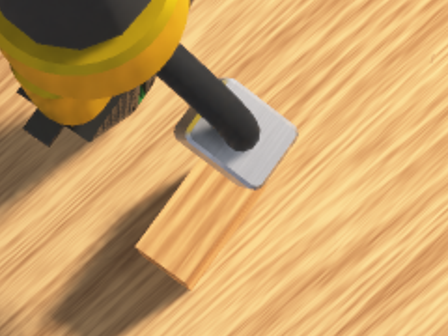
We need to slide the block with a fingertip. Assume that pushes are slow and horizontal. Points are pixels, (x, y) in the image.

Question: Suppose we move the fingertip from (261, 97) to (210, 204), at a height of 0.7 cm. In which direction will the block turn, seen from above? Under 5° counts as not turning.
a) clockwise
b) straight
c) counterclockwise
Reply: b
